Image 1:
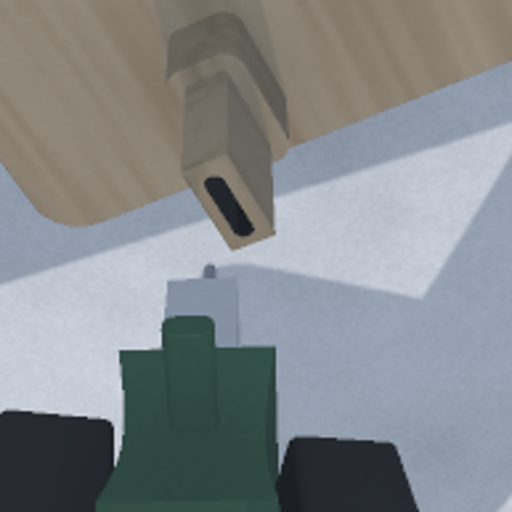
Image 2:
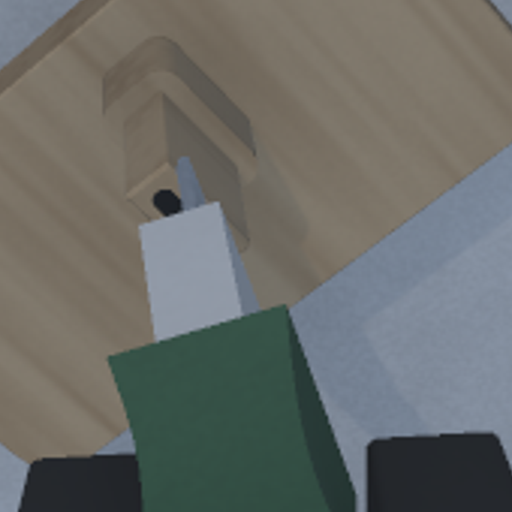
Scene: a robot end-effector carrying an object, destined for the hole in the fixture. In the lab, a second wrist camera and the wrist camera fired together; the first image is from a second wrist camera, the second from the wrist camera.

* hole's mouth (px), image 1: [229, 206]
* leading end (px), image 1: [211, 287]
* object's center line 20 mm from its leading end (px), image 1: [206, 405]
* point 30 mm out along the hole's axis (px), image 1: [230, 440]
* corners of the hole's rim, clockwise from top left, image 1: [203, 181], [219, 175], [254, 231], [239, 237]
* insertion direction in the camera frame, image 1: [0.06, -0.63, 0.77]
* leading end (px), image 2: [191, 180]
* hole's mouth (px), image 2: [188, 223]
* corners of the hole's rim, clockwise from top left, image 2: [151, 199], [166, 187], [225, 246], [210, 257]
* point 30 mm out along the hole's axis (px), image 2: [210, 437]
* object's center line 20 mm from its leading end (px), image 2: [224, 356]
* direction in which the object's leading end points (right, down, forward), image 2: [-0.11, -0.64, 0.76]
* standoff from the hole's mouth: 4.6 mm
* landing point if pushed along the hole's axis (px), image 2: [188, 154]
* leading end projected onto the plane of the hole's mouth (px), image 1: [212, 256]
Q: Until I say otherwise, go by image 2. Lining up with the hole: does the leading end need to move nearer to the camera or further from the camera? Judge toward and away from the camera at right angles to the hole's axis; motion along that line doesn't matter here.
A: further
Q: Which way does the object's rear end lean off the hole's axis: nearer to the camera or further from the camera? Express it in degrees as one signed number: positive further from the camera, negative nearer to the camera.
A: 12
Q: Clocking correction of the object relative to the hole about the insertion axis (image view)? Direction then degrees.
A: CCW 23 deg
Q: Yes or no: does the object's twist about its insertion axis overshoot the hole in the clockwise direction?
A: Yes
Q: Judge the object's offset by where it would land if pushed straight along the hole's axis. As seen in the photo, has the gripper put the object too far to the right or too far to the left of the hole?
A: It has put it too far to the right.
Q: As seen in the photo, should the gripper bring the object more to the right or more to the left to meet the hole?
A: It should bring it more to the left.
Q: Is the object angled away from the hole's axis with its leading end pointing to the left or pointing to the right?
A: left
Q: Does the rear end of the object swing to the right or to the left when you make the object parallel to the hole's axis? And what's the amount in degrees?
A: 3° left
